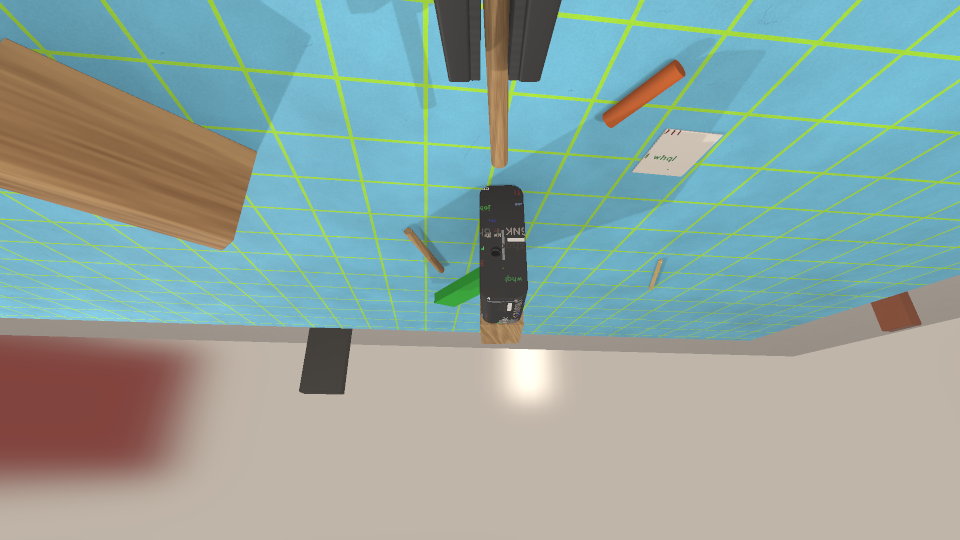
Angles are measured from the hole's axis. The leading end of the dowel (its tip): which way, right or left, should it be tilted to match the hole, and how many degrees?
Left, 2°
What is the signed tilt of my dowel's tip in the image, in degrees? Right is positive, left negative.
2°
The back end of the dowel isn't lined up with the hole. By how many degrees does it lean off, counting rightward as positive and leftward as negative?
-2°
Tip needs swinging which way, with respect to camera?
Toward the camera.
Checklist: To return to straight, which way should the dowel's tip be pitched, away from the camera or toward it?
The tip should be pitched 2° toward the camera.
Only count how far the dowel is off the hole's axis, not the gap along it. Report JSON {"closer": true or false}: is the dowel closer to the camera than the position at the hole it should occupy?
{"closer": true}
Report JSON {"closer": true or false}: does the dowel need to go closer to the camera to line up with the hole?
{"closer": false}
